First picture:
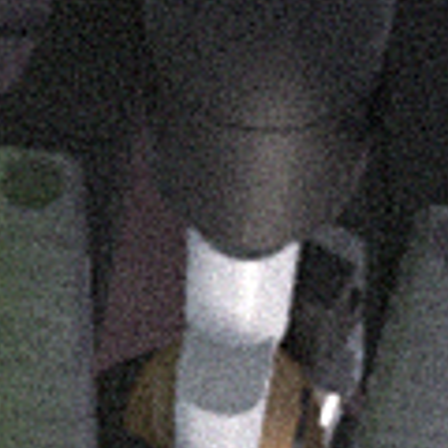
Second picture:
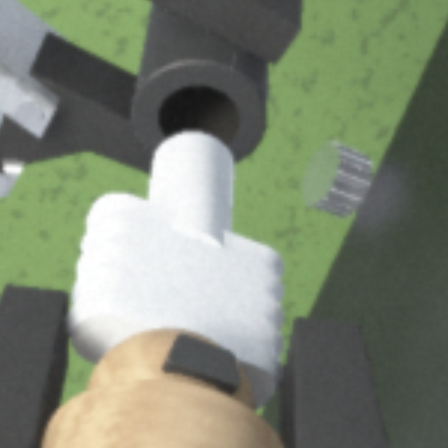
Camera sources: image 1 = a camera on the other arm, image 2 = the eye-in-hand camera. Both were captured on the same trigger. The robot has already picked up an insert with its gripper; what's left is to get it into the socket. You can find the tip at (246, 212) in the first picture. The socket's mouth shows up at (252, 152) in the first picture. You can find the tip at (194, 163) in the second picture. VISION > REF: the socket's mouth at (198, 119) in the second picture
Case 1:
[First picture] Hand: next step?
It's lined up and straight, so guide it straight in.

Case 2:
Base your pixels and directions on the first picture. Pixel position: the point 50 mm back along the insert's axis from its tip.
(224, 427)

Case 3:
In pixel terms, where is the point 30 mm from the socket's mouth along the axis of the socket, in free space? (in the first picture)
(236, 309)

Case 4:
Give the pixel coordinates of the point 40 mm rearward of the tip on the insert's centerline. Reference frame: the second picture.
(170, 390)

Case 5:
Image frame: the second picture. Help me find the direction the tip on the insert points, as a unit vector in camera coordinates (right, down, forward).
[0.14, -0.62, 0.78]

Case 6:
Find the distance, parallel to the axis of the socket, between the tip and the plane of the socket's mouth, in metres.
0.0104 m

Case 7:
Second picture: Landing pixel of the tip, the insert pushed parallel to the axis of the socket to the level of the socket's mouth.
(198, 119)

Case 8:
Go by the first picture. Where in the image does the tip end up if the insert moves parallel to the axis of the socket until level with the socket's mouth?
(252, 152)

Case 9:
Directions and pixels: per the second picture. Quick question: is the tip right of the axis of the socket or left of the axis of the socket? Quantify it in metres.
0.0000 m
